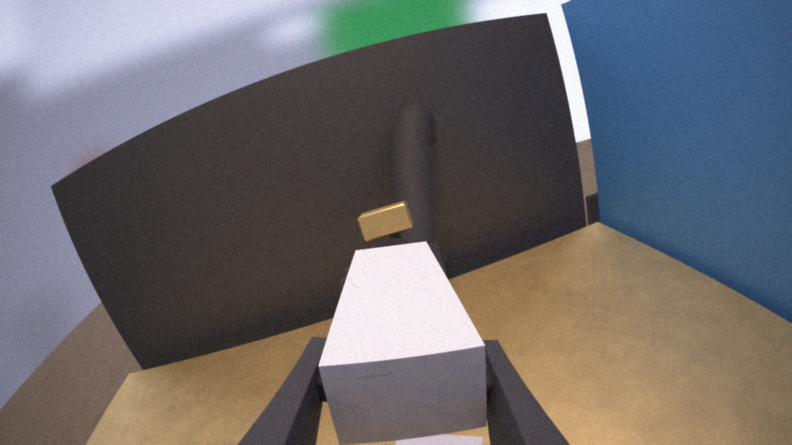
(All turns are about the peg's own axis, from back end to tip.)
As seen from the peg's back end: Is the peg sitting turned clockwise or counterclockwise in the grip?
Counterclockwise
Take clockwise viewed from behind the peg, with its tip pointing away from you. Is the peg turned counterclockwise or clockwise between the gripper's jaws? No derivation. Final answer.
Counterclockwise
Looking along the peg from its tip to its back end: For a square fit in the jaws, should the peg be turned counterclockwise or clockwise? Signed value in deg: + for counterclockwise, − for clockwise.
8.1
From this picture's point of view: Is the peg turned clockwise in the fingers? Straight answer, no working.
No
